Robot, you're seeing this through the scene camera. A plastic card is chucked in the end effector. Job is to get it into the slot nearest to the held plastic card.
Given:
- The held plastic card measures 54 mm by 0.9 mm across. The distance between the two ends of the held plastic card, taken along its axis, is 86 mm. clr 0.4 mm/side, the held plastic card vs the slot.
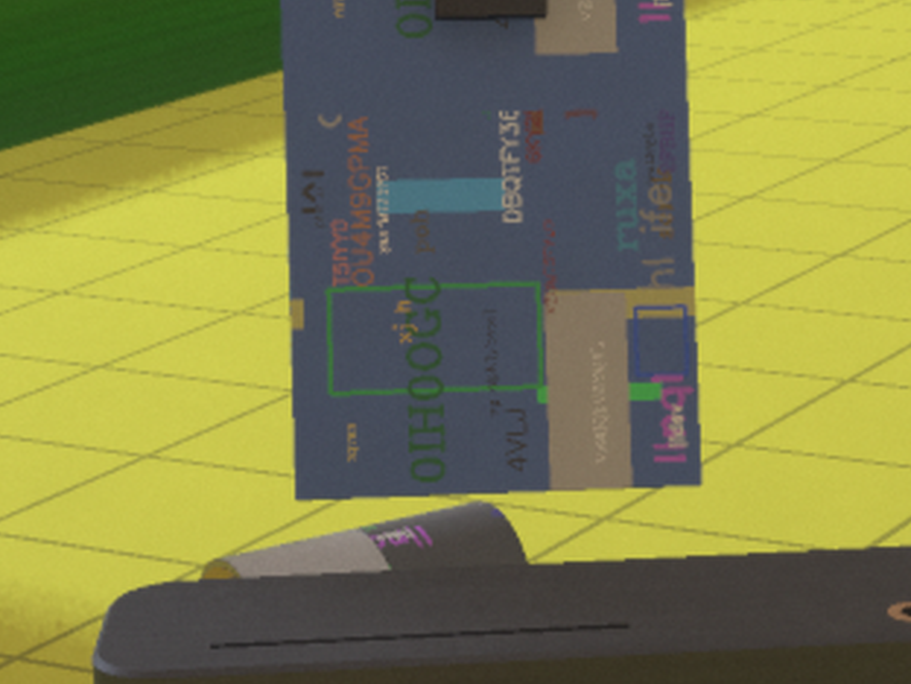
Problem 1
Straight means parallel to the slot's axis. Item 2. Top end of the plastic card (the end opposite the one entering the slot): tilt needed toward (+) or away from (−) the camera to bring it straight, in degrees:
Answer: 17°

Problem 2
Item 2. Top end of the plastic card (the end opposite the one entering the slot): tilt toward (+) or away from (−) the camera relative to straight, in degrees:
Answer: -17°

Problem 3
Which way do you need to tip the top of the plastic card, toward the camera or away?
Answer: toward

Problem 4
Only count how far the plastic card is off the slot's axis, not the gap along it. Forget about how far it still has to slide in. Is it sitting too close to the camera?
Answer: No

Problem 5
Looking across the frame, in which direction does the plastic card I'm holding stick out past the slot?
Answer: To the right.

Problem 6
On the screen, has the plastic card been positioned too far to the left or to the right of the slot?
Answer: It has been positioned too far to the right.

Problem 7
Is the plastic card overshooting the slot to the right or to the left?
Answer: right
